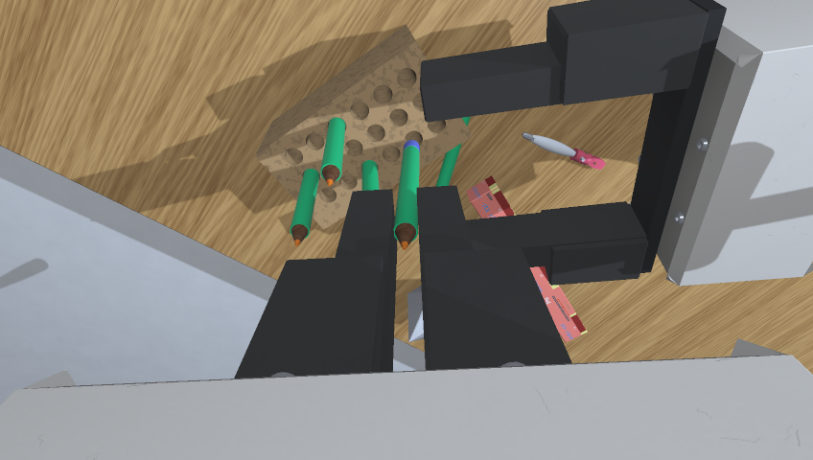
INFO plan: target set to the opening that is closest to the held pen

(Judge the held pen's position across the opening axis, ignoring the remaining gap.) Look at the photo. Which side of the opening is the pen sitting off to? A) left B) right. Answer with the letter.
A
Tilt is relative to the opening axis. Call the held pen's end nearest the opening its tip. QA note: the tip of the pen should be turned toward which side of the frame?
Left
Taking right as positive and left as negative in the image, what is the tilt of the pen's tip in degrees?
6°
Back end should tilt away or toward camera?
away
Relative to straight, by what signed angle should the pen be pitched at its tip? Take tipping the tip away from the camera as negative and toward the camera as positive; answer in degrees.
+6°
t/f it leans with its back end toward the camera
true
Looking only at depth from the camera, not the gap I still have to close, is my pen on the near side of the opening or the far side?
It's on the far side.
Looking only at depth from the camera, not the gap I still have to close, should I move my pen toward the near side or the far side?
Toward the near side.
